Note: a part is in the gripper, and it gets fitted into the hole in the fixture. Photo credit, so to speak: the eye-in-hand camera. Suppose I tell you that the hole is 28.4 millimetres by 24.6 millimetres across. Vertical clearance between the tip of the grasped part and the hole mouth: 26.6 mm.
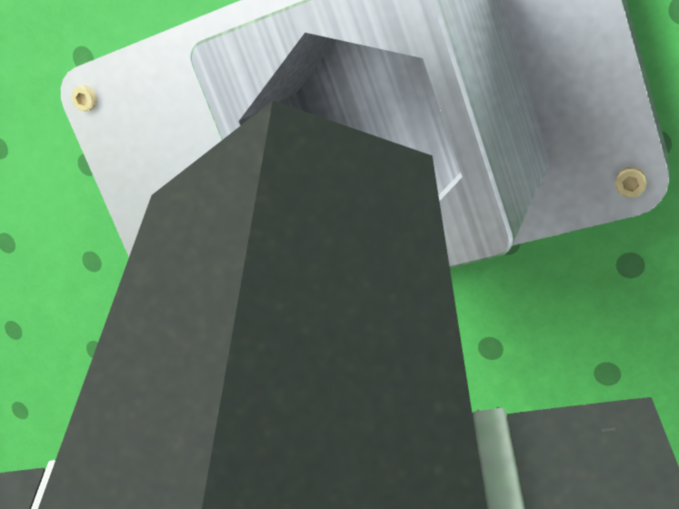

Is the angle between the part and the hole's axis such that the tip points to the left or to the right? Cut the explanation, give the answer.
Left
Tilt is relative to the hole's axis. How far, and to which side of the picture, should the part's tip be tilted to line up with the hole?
18° to the right
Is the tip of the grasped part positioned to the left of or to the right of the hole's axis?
Right
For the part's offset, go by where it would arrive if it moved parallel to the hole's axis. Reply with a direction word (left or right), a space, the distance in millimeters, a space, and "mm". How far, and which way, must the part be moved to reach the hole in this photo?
left 5 mm
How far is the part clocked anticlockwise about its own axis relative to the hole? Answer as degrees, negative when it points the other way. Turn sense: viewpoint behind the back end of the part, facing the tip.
-14
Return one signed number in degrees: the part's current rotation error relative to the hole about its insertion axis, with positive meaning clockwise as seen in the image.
14
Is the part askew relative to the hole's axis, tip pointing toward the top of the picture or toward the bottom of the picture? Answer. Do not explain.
Up
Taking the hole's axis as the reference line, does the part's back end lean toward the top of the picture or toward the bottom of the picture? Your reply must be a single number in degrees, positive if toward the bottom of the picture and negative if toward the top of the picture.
14
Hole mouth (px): (346, 148)
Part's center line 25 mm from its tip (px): (290, 441)
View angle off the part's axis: 34°
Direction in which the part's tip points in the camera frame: [-0.01, -0.57, 0.82]
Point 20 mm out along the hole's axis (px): (281, 196)
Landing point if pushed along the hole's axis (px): (388, 162)
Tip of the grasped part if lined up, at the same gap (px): (253, 216)
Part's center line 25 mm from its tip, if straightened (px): (167, 359)
